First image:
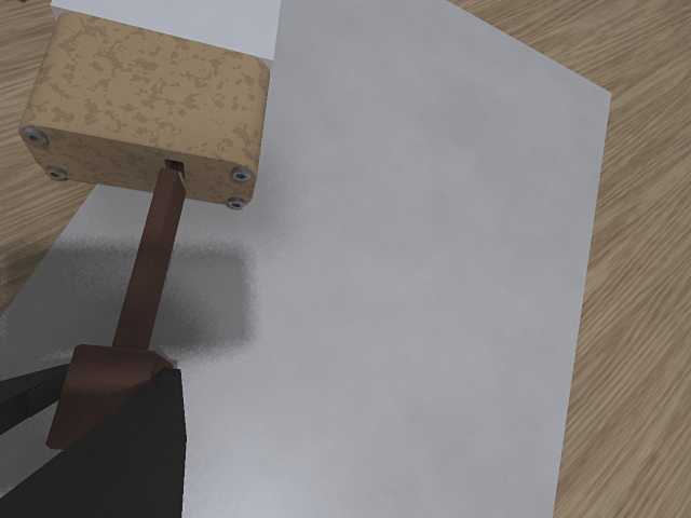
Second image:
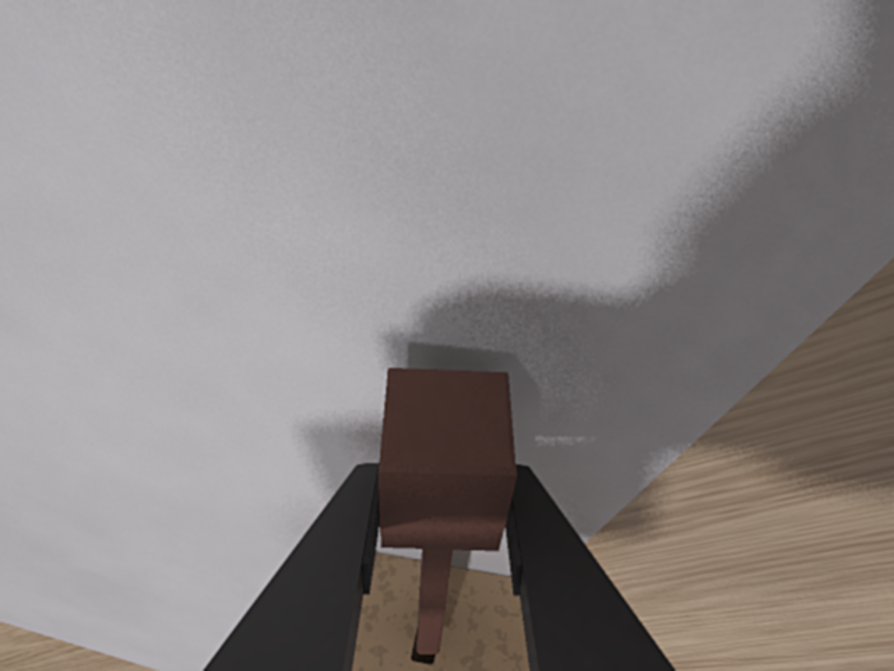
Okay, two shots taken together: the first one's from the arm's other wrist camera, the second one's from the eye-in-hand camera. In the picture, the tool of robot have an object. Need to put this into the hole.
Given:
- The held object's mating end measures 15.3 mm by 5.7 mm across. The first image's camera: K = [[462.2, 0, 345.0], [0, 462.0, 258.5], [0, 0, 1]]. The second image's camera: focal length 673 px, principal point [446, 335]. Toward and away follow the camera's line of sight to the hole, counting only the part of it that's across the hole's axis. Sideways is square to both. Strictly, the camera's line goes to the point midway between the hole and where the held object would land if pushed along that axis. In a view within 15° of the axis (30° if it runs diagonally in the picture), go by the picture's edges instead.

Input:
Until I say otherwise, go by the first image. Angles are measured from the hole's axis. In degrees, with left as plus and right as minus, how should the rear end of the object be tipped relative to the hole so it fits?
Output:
-2.5°

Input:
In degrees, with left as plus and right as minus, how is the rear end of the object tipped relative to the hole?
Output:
+2.5°

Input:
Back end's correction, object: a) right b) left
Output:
a

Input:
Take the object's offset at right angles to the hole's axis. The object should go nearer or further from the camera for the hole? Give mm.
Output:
Nearer, 1.1 mm.

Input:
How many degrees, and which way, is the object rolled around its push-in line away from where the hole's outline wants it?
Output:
10.2° counterclockwise.

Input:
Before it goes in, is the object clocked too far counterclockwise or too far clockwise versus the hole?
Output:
counterclockwise

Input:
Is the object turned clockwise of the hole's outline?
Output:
No.
